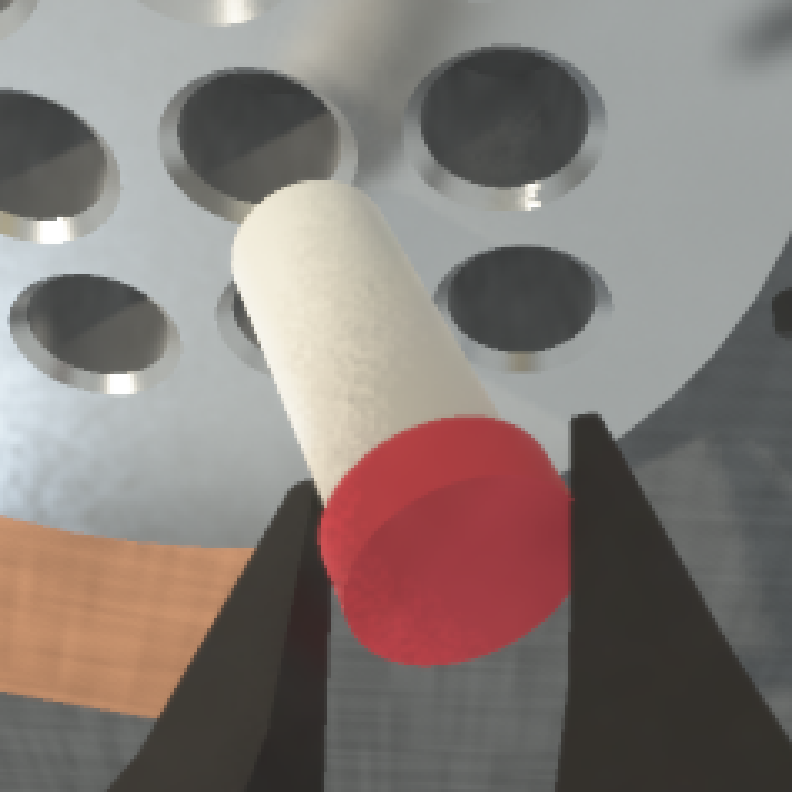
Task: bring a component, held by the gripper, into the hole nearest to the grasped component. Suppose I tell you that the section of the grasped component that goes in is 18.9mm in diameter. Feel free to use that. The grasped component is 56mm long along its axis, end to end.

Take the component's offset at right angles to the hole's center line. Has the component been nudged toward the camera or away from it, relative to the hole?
Away from it
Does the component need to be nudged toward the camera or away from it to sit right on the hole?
Toward it
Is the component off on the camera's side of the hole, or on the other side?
the other side
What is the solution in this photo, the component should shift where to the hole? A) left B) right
A
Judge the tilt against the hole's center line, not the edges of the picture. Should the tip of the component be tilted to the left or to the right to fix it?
The tip should be tilted to the right.
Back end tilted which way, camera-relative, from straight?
Toward the camera.
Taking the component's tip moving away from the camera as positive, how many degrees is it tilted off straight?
14°
